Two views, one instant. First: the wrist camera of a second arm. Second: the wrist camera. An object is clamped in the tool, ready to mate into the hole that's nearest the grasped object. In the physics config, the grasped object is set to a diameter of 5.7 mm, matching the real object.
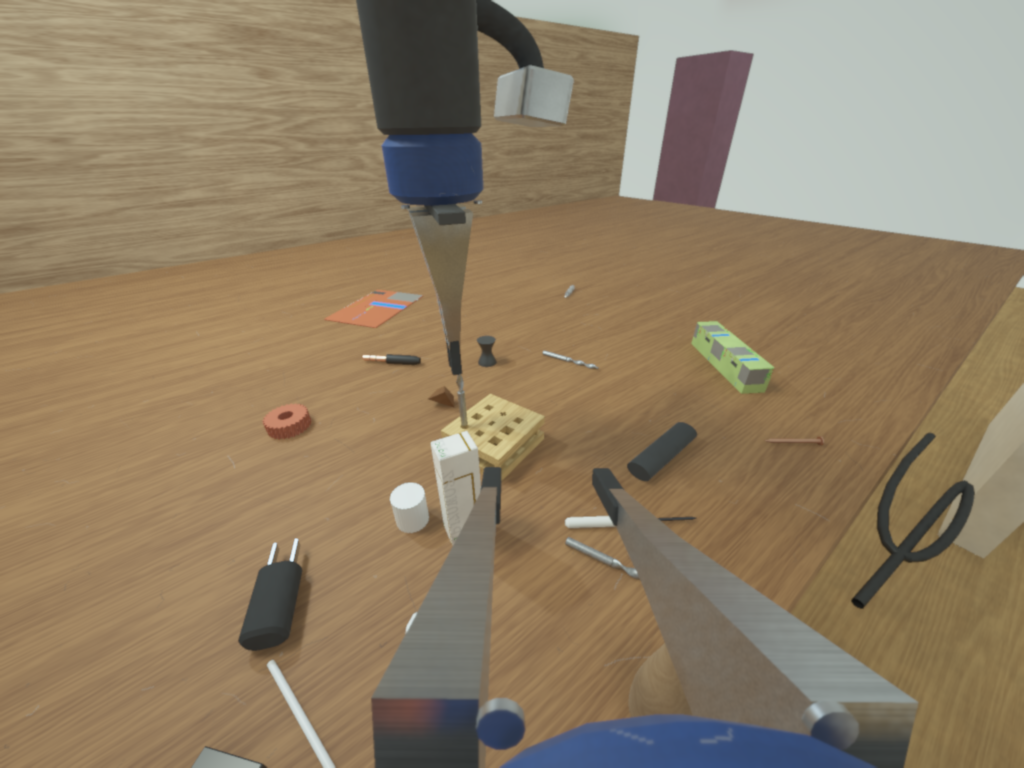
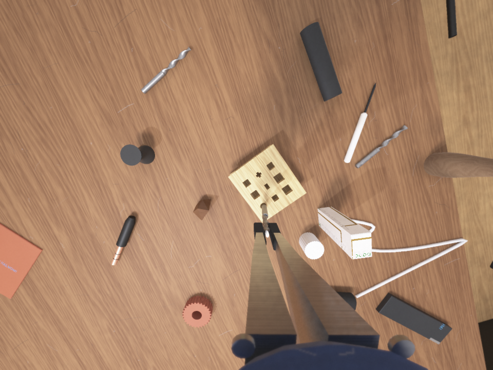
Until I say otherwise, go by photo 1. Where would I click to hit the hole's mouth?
[464, 426]
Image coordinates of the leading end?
[464, 424]
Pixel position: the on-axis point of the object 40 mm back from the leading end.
[459, 381]
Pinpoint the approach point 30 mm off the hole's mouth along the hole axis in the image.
[461, 396]
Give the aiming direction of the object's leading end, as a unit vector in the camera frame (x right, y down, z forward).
[0.04, 0.86, 0.50]
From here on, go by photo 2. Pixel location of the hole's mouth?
[263, 206]
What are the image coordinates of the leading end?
[264, 207]
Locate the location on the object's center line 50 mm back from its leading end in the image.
[266, 223]
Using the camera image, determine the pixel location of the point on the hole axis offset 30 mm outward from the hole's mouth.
[266, 214]
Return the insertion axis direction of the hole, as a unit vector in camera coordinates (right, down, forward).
[0.00, -0.17, 0.99]
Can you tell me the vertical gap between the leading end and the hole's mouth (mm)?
2.6 mm
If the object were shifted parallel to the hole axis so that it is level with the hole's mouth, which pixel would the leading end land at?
[264, 206]
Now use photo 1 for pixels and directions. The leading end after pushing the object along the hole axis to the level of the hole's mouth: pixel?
[464, 426]
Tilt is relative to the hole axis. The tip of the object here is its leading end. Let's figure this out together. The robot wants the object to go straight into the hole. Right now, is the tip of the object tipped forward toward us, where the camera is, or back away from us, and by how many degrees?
Forward toward us, 4 degrees.
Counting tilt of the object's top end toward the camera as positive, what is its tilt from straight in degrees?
-4°
